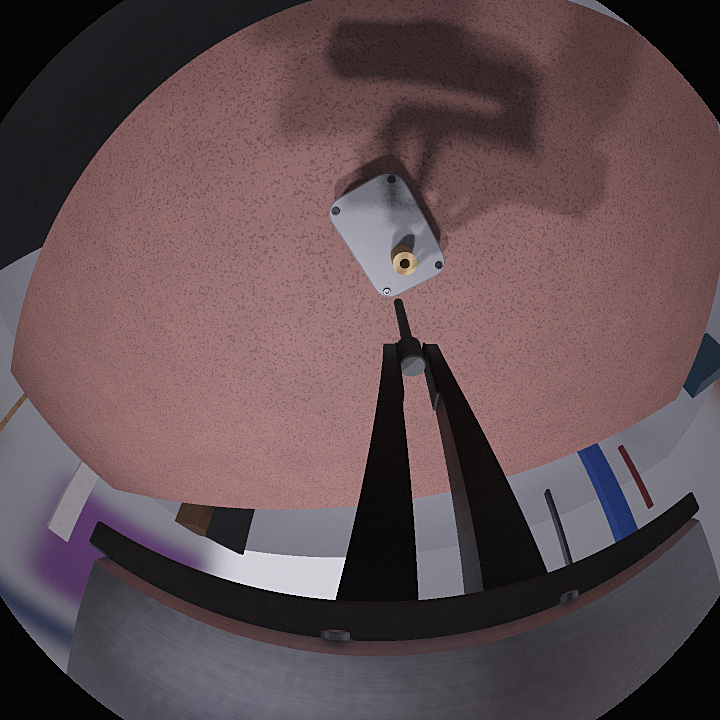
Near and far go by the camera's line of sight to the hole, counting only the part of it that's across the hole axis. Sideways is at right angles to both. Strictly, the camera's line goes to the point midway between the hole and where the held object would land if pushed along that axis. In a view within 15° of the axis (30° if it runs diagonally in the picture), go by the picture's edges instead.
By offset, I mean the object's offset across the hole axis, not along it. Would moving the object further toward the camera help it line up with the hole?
Yes

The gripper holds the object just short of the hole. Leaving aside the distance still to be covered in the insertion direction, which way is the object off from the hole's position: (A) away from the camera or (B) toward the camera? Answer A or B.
A

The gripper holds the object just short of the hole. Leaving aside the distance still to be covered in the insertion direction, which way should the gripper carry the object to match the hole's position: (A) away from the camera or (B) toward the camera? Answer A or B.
B

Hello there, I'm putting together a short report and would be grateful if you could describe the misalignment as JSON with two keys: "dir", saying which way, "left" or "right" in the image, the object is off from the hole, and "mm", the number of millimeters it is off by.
{"dir": "left", "mm": 9.0}

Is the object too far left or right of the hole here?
left

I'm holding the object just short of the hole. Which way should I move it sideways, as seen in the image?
Right.
